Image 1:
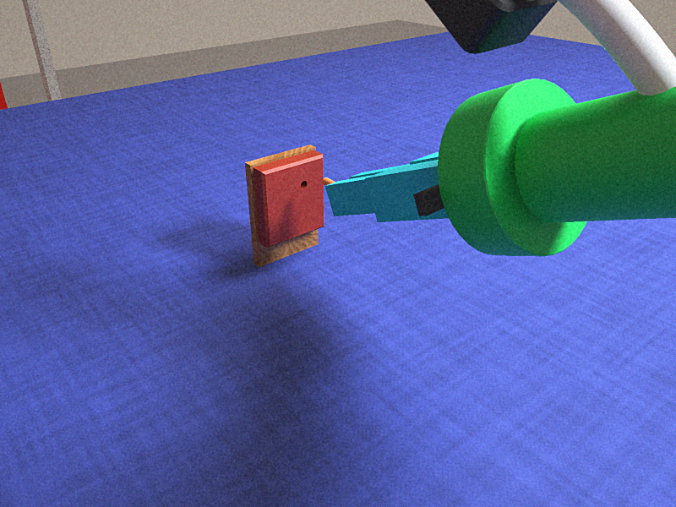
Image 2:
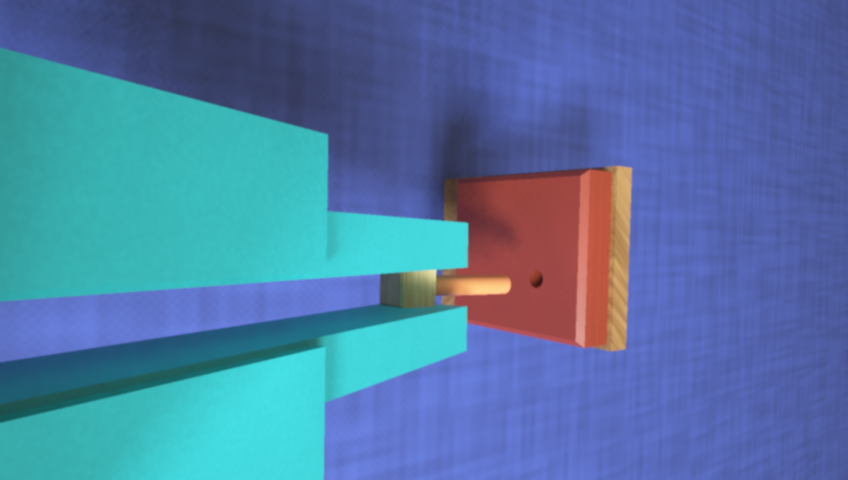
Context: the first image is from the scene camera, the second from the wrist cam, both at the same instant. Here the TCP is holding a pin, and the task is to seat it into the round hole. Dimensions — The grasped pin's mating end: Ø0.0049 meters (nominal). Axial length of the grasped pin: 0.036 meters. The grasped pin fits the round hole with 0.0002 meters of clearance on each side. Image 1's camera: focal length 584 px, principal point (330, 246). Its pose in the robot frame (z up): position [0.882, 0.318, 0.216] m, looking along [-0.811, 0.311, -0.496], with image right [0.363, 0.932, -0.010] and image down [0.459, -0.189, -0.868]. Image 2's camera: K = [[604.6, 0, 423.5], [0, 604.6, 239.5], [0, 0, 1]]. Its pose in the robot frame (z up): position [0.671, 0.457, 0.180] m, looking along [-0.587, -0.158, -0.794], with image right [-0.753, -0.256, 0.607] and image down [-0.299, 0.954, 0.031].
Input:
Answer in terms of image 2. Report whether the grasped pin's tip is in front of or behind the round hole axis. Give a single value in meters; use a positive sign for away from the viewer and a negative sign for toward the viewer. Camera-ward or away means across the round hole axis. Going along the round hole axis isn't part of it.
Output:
-0.010
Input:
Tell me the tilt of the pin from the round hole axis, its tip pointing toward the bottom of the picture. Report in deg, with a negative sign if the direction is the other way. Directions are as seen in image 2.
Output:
1
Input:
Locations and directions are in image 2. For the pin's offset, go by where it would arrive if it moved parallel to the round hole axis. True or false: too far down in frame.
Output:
True
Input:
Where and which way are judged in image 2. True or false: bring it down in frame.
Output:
False
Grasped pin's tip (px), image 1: (325, 181)
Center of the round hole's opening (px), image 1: (303, 184)
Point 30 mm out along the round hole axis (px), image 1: (331, 199)
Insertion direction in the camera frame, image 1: [-0.62, -0.38, 0.69]
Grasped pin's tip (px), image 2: (503, 284)
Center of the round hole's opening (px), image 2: (536, 278)
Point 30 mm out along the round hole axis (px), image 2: (458, 282)
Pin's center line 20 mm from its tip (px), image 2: (444, 285)
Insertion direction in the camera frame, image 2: [0.79, 0.01, 0.61]
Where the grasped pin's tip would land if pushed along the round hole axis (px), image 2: (564, 281)
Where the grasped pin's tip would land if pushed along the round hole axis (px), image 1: (303, 170)
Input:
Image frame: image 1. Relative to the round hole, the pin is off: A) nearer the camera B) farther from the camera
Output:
A
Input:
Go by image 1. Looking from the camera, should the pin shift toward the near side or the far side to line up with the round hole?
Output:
Far side
